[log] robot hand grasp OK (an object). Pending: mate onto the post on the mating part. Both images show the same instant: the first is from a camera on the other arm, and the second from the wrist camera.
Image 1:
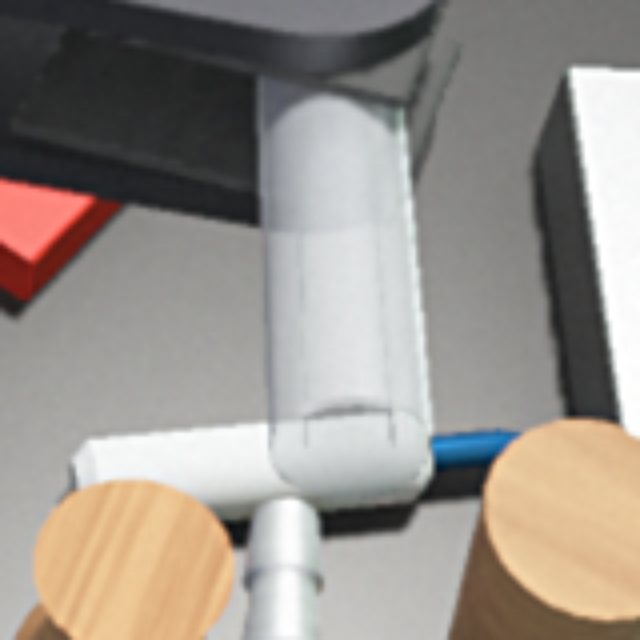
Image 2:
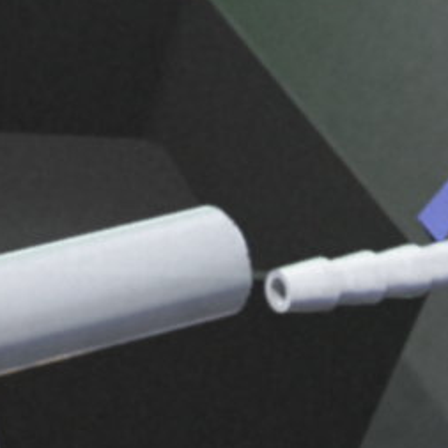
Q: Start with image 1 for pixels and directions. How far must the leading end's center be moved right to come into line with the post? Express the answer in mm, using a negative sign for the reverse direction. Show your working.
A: Leading end at (351, 453), post at (285, 516)
Gap along the axis ≈ 3.4 mm
Pushed straight on, it lands at (350, 509)
Its miss has a component of 65.6 px right
Scale that way ≈ 19.83 px/mm
Offset = 65.6 / 19.83 = 3.3 mm
Answer: -3.3
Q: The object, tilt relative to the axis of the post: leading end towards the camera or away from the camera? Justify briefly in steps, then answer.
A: Leading end at (351, 453)
20 mm back along its center line: (334, 178)
If it were straight, that would be at (352, 157)
The difference has a component of 20.4 px away from the camera
At about 11.54 px/mm, that's 20.4 / 11.54 = 1.8 mm
Its back end leans asin(1.8 / 20) = 5° that way, so its leading end points towards the camera
Answer: towards
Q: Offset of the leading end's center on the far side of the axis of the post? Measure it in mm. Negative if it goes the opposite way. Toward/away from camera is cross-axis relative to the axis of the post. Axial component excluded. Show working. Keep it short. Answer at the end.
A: Image 1: leading end at (351, 453), post at (285, 516)
Image 2: leading end at (221, 259), post at (278, 291)
Let g be the gap along the axis, d the offset away from image 1's camera, and s the offset to the right in image 1
s ≈ 3.3 mm
In image 1 it looks 3.3 mm out along the axis: 0.84 g - 0.54 d + 0.01 s = 3.3
In image 2 it looks 3.7 mm out along the axis: 0.84 g + 0.42 d + 0.35 s = 3.7
Solving: g = 3.4 mm, d = -0.8 mm
Answer: -0.8
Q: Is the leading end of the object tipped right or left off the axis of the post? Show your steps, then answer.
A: Leading end at (351, 453)
20 mm back along its center line: (334, 178)
If it were straight, that would be at (352, 157)
The difference has a component of 17.7 px left
At about 17.74 px/mm, that's 17.7 / 17.74 = 1.0 mm
Its back end leans asin(1.0 / 20) = 3° that way, so its leading end points right
Answer: right
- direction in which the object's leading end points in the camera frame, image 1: [0.06, 0.74, -0.67]
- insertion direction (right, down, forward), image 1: [0.01, 0.79, -0.61]
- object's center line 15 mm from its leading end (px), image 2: (42, 304)
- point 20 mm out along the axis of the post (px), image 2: (36, 326)
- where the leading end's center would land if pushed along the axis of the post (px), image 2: (260, 254)
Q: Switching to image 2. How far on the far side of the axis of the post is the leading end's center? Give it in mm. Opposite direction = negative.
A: 1.6
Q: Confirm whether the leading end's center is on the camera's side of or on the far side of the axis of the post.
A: far side
